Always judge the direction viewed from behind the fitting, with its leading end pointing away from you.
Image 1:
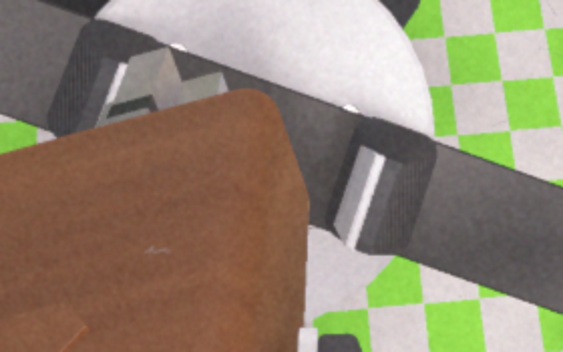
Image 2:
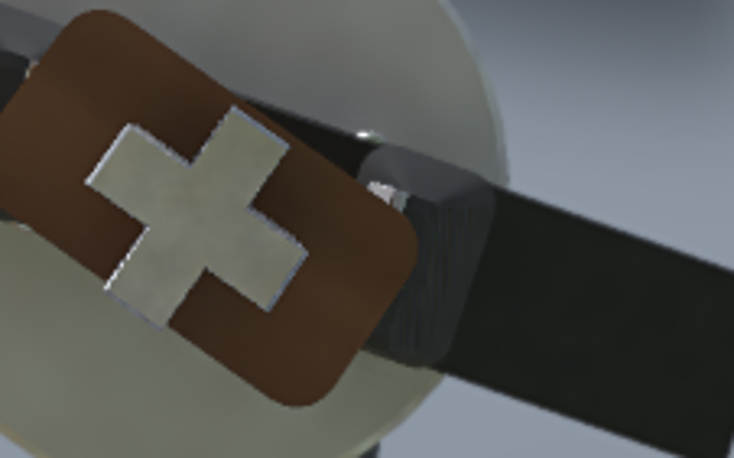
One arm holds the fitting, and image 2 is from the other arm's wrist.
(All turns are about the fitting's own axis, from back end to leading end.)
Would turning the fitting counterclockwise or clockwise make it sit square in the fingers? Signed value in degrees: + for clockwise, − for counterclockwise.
15

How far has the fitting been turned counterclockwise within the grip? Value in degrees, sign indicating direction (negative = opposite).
15

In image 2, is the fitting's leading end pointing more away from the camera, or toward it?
Toward
